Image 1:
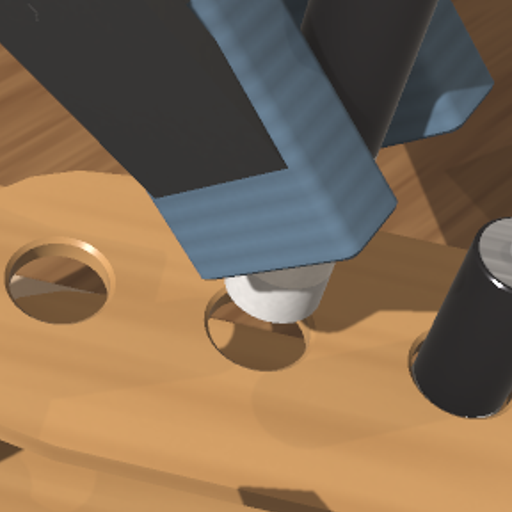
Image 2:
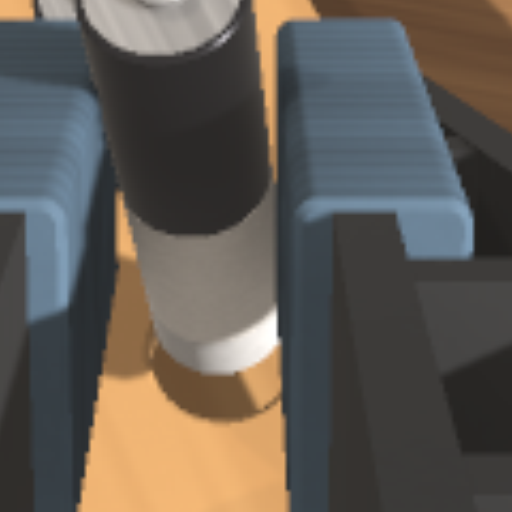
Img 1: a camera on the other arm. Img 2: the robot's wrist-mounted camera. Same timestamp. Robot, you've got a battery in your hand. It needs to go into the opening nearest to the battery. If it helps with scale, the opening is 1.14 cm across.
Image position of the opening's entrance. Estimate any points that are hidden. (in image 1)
(260,324)

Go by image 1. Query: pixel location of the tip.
(272,287)

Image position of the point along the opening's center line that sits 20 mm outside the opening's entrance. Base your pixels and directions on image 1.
(297,206)

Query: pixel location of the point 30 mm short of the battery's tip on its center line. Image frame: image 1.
(347,71)

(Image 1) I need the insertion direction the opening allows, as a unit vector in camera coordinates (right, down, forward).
[-0.09, 0.63, 0.77]

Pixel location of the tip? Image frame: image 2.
(220,314)

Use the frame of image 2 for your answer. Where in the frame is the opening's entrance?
(221,351)

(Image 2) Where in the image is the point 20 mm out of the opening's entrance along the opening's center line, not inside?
(219,233)

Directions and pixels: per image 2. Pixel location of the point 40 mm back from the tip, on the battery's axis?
(168,25)

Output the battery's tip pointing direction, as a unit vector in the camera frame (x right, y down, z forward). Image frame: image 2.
[0.07, 0.51, 0.86]

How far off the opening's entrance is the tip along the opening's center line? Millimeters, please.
6.8 mm

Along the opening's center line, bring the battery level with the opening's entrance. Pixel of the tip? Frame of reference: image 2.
(221,351)

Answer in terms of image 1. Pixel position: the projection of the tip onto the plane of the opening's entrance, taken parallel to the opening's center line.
(260,325)

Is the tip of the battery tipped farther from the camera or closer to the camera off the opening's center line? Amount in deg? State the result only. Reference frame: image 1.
Closer, 4°

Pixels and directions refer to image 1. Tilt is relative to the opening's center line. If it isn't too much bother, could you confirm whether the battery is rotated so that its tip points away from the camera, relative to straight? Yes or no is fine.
No

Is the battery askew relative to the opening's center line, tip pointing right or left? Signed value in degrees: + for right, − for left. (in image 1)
-1

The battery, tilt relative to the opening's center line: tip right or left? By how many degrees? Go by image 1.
Left, 1°

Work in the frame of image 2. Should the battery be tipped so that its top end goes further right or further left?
right

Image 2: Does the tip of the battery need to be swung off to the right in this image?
No.
